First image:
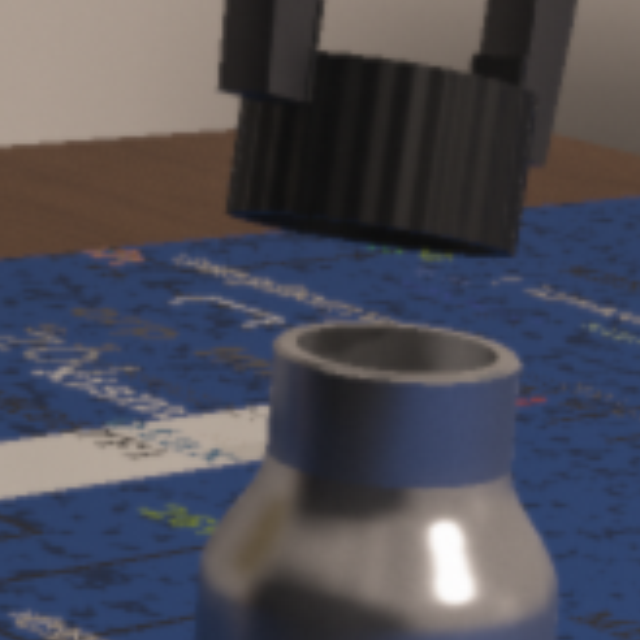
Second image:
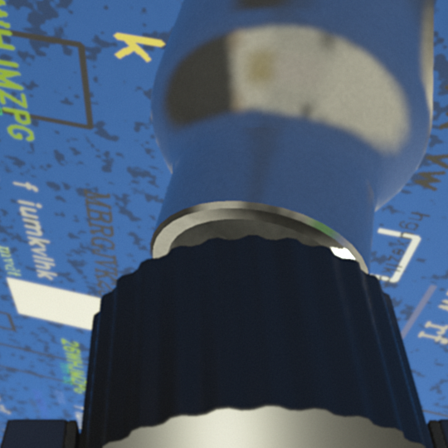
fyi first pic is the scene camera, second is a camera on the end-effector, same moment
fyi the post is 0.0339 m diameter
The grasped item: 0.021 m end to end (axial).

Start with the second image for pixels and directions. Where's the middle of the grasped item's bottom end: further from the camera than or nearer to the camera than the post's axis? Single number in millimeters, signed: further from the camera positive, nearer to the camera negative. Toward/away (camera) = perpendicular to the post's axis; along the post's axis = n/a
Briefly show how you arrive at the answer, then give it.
The second image: leading end at (241, 337), post at (254, 274)
The first image: leading end at (370, 234), post at (397, 348)
Let g be the gap along the axis, d the offset away from the second image's camera, and s the offset to the right in the second image
s ≈ -0.2 mm
In the second image it looks 8.6 mm out along the axis: 0.84 g + 0.54 d = 8.6
In the first image it looks 15.1 mm out along the axis: 0.98 g - 0.16 d + 0.15 s = 15.1
Solving: g = 14.4 mm, d = -6.5 mm
So: -6.5
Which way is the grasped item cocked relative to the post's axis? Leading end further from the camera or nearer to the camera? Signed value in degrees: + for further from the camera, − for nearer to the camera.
8
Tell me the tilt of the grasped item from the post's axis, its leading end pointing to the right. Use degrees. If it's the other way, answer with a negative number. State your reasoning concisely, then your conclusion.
Leading end at (241, 337)
10 mm back along its center line: (246, 404)
If it were straight, that would be at (227, 407)
The difference has a component of 18.5 px to the right
At about 8.12 px/mm, that's 18.5 / 8.12 = 2.3 mm
Its tail end leans asin(2.3 / 10) = 13° that way, so its leading end points to the left
So: -13
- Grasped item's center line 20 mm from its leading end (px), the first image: (391, 87)
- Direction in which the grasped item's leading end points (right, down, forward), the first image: [-0.14, 0.99, 0.08]
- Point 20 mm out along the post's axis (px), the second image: (230, 395)
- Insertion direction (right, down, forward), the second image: [0.24, -0.78, 0.58]
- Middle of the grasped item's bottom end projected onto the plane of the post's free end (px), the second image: (258, 250)
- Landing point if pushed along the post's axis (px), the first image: (362, 338)
